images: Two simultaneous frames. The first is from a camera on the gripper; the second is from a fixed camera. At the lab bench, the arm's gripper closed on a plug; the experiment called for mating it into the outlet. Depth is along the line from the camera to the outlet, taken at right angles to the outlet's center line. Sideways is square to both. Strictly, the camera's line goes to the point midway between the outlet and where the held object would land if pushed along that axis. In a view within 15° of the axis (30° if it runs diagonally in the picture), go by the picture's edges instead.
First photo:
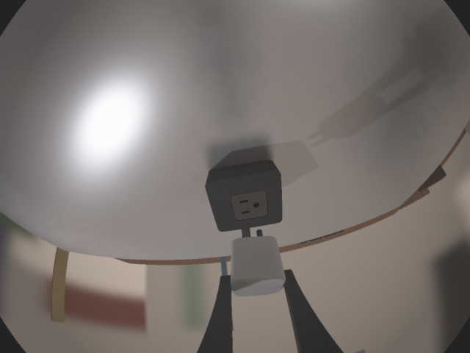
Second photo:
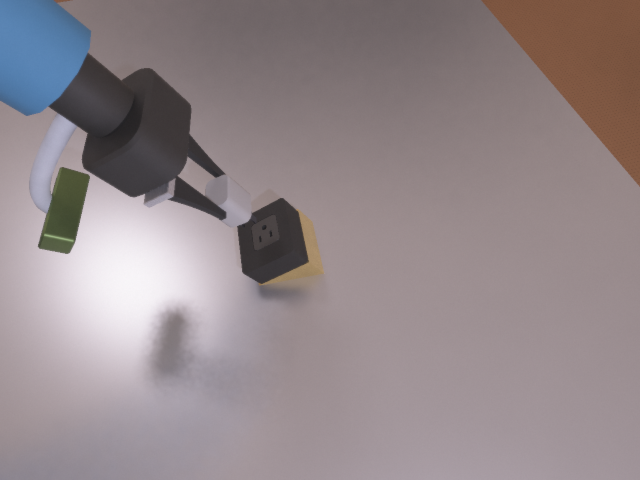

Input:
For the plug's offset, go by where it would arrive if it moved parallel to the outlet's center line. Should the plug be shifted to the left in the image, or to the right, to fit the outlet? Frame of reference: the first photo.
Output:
It should be shifted to the right.
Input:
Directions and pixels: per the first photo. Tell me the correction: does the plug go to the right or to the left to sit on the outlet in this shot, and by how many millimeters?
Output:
To the right, 2 millimeters
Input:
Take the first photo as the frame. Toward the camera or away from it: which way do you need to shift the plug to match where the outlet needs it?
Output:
Toward
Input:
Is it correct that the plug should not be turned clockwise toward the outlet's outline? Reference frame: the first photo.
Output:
Yes
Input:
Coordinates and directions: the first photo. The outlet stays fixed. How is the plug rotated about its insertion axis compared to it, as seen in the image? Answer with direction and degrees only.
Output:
clockwise 7 degrees
